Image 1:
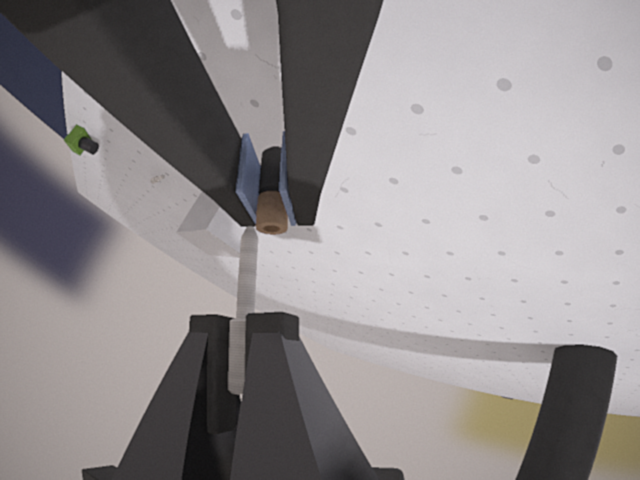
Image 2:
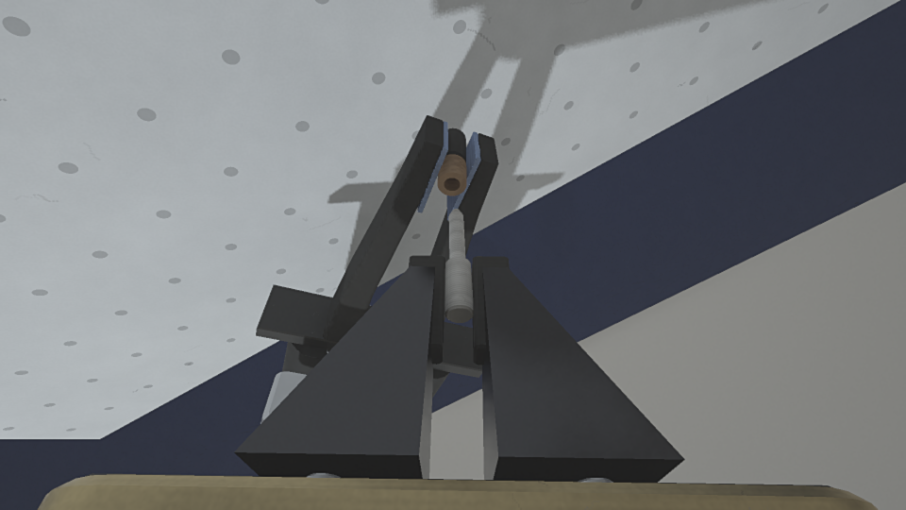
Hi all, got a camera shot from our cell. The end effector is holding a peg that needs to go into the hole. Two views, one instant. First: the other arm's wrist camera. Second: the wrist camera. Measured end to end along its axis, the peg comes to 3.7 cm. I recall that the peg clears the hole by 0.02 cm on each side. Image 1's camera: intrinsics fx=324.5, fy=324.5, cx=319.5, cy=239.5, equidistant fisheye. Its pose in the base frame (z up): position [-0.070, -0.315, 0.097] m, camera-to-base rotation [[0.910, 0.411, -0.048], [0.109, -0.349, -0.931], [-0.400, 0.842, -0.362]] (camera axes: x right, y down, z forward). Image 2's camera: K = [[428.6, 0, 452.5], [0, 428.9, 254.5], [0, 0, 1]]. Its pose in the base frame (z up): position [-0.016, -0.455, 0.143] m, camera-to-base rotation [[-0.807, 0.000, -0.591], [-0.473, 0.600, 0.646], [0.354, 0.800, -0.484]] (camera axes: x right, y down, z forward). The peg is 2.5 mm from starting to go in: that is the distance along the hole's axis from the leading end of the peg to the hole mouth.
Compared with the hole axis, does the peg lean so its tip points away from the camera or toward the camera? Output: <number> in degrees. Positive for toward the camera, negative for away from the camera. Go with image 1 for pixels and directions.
+3
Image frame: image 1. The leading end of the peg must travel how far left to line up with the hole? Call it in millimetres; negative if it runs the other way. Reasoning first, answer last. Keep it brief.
Tip at (250, 228), hole at (271, 228)
Gap along the axis ≈ 2.5 mm
Pushed straight in, it lands at (251, 218)
Its miss has a component of 21.0 px left
Scale that way ≈ 4.13 px/mm
Offset = 21.0 / 4.13 = 5.1 mm
So: -5.1
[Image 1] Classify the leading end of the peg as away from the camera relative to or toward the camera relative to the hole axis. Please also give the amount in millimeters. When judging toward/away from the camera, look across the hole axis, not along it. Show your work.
Image 1: tip at (250, 228), hole at (271, 228)
Image 2: tip at (455, 211), hole at (452, 184)
Let g be the gap along the axis, d the offset away from image 1's camera, and s the offset to the right in image 1
s ≈ -5.1 mm
In image 1 it looks 0.0 mm out along the axis: 0.92 g + 0.38 d + 0.01 s = 0.0
In image 2 it looks 7.5 mm out along the axis: 0.61 g - 0.67 d - 0.41 s = 7.5
Solving: g = 2.5 mm, d = -5.8 mm
So: toward, 5.8 mm
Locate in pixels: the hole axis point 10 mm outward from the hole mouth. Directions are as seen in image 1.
(270, 267)
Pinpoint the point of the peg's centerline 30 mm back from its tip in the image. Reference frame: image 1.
(244, 361)
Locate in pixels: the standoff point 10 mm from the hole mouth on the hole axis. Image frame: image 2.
(451, 208)
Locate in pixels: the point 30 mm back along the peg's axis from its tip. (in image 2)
(458, 292)
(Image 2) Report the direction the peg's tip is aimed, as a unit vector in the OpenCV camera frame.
[-0.02, -0.71, 0.71]
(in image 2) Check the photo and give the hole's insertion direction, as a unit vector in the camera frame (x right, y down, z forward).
[0.01, -0.73, 0.68]
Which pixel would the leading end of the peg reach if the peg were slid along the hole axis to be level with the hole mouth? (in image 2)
(456, 205)
